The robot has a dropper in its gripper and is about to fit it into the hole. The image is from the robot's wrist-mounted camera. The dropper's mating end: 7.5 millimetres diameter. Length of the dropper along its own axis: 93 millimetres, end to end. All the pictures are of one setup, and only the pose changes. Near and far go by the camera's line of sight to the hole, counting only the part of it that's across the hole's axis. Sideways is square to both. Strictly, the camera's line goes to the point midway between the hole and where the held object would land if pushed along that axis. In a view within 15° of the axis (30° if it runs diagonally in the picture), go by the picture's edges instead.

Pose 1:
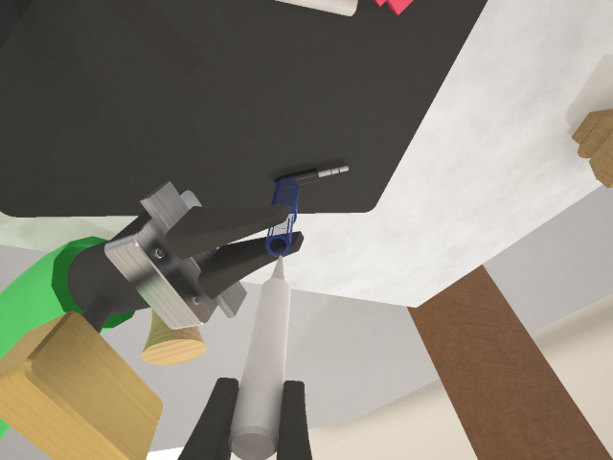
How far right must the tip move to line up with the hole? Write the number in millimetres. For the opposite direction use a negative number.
-2
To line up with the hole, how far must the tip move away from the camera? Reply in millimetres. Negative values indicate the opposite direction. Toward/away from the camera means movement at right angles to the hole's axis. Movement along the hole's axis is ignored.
-4
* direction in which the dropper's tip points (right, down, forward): [0.00, -0.40, 0.92]

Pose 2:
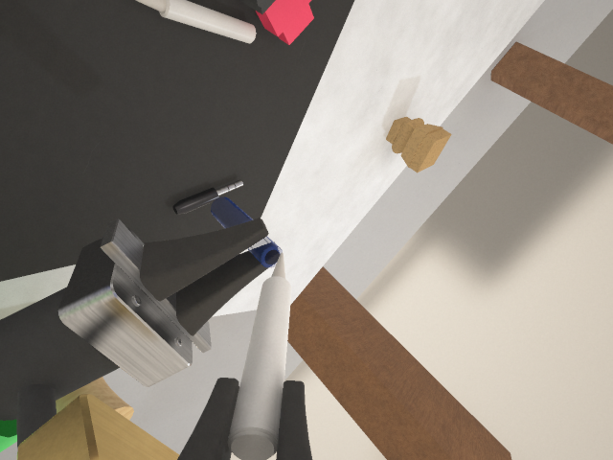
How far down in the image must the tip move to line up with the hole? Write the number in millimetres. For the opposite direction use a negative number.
4
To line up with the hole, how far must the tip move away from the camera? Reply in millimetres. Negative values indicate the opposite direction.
5
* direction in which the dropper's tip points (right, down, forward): [0.01, -0.41, 0.91]

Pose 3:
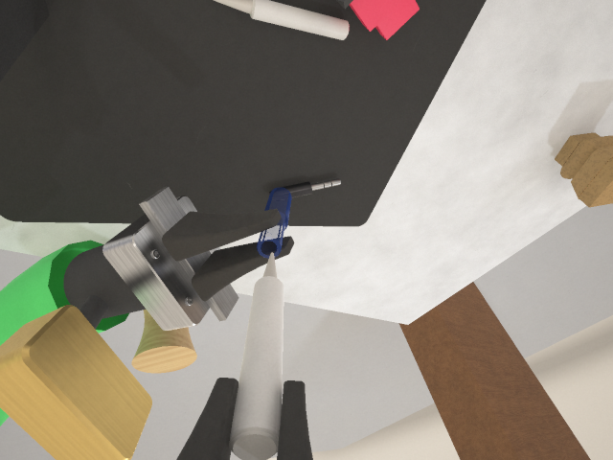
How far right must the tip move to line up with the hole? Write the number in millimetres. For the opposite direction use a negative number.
-2
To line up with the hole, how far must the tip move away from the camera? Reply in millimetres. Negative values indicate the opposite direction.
3
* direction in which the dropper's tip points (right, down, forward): [-0.05, -0.41, 0.91]

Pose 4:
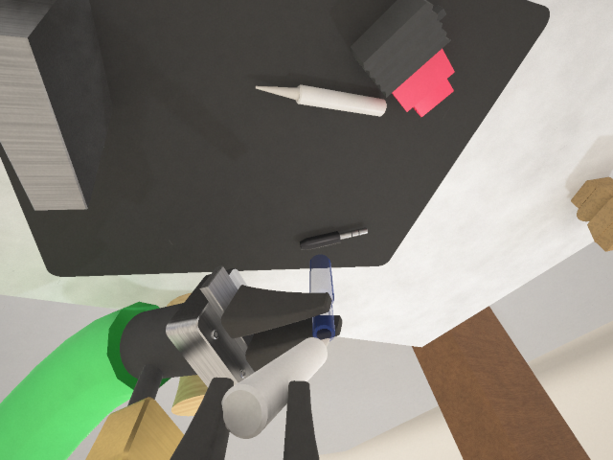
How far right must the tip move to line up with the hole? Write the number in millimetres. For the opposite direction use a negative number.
-2
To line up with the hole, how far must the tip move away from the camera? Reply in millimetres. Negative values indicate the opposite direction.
12
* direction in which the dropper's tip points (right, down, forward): [0.27, 0.12, 0.95]

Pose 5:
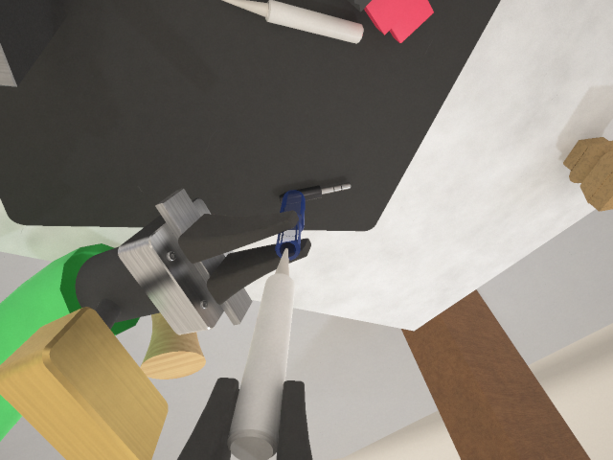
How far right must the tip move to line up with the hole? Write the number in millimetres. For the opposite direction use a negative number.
1
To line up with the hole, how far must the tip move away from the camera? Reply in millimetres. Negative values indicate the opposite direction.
4
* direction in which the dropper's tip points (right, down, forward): [0.03, -0.44, 0.90]

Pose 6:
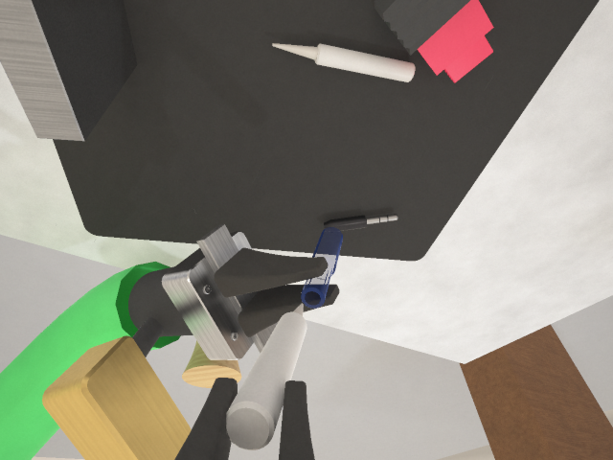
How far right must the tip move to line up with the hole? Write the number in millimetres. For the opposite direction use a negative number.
4
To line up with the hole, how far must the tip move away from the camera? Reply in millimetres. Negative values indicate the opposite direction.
-1
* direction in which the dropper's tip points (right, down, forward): [0.12, -0.09, 0.99]

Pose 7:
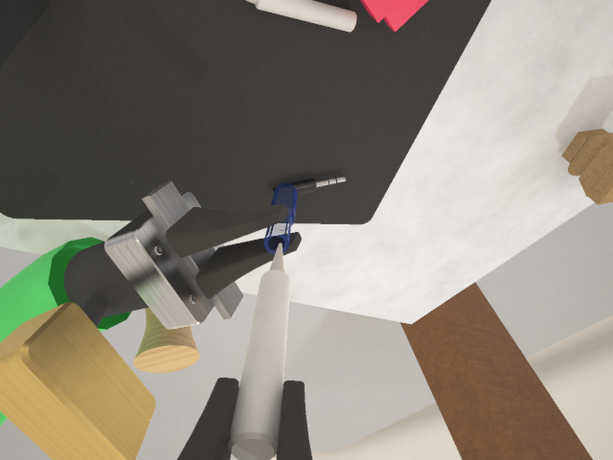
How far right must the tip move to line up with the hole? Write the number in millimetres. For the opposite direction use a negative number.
-2
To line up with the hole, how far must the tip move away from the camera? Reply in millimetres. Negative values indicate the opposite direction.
4
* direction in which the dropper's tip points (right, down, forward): [0.00, -0.47, 0.88]

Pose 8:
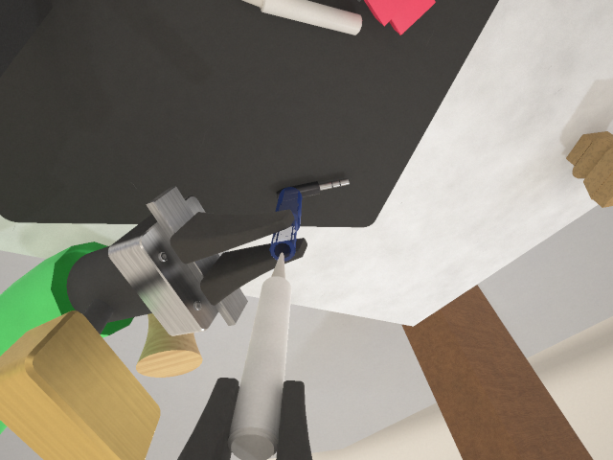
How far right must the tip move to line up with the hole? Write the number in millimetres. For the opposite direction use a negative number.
0
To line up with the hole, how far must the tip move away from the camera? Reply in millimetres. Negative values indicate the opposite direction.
0
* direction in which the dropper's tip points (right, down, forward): [0.01, -0.41, 0.91]
